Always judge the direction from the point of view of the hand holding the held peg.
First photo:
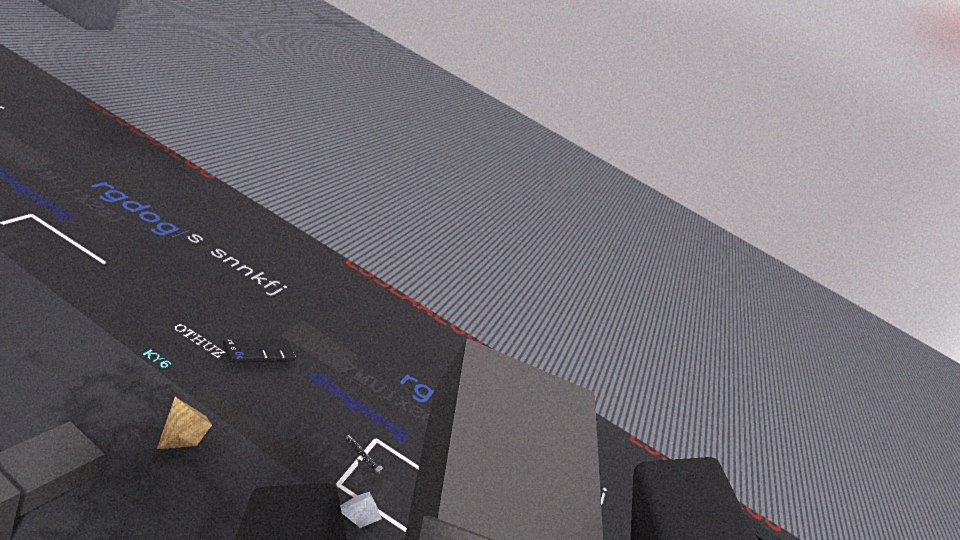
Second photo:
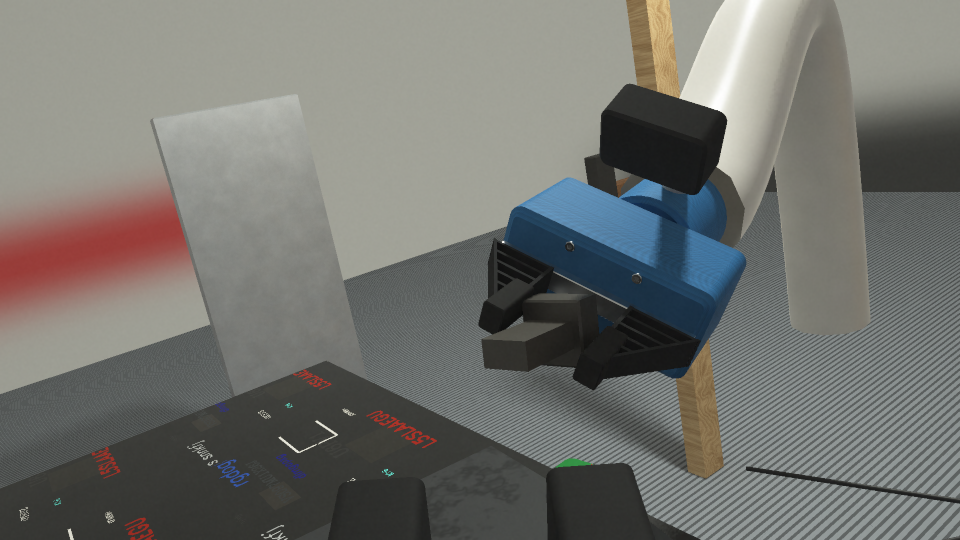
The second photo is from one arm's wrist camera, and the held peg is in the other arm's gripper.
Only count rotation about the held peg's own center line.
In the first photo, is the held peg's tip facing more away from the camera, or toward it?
Away
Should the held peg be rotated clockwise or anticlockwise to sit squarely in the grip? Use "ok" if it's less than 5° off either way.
Anticlockwise
